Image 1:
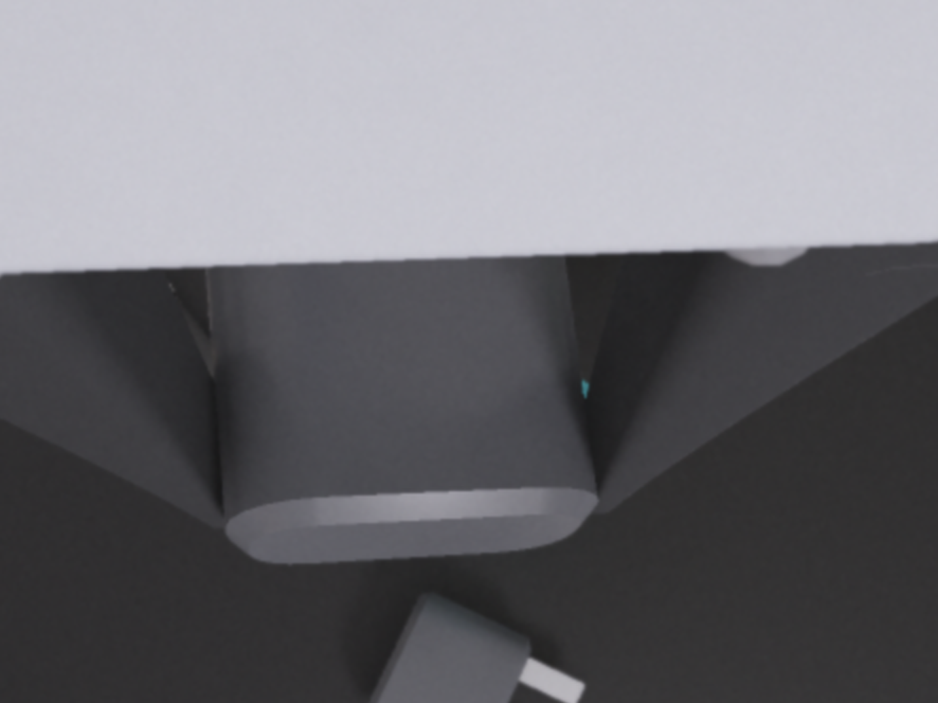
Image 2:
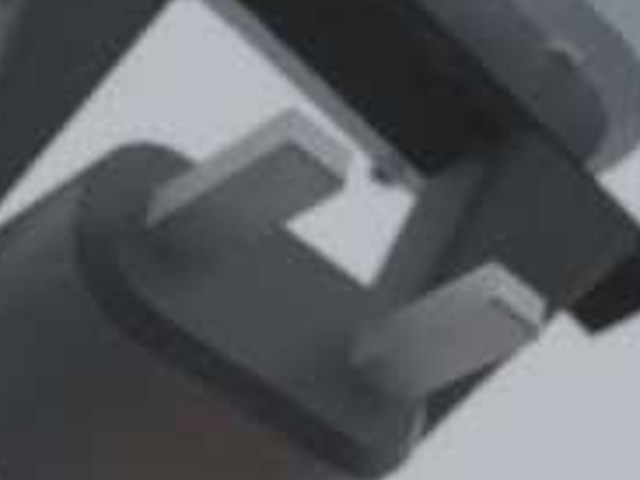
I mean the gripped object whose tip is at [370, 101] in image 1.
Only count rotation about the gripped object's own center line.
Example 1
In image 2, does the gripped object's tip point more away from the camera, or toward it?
toward

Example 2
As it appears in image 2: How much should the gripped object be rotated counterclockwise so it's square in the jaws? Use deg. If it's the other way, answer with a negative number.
-12
